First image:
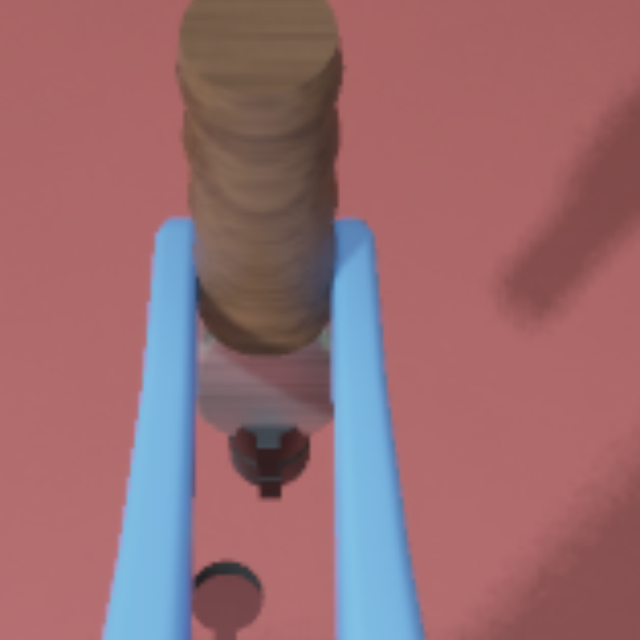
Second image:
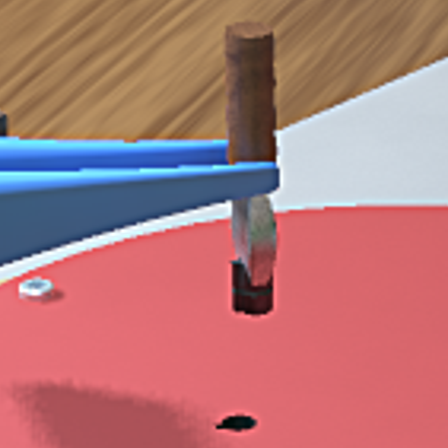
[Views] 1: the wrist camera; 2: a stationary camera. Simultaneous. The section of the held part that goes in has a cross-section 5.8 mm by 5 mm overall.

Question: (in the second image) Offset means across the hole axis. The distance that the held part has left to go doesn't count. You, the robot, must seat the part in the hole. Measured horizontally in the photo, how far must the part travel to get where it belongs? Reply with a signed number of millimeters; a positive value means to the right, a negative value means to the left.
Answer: -3 mm

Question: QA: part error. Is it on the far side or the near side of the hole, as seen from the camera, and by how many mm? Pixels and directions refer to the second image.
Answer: Near side, 2 mm
